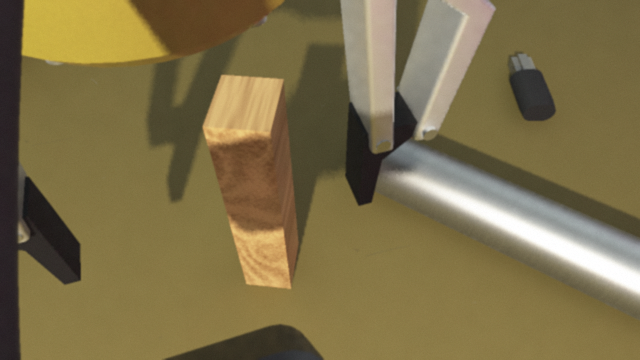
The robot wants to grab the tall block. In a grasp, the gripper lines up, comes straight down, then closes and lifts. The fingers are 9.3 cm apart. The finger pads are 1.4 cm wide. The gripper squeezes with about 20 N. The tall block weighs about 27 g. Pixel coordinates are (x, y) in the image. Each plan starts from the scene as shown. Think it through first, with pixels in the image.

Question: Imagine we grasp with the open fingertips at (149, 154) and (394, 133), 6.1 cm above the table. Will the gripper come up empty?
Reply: Way in: clear.
The fingers overlap it by 3.8 cm from their tips.
They meet a corner or a slope.
That's too steep for friction to hold.
Answer: Yes.

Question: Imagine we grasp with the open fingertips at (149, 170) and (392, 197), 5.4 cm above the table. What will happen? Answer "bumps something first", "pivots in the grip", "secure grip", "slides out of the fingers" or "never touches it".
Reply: Way in: clear.
The fingers overlap it by 4.5 cm from their tips.
Width at the pads: 1.9 cm
Once gripped, the pads press on it head-on.
Weight: about 27 g
Center of mass: (261, 199), 0.6 cm horizontally from the middle of where it's gripped
The pads can hold that.
Answer: secure grip
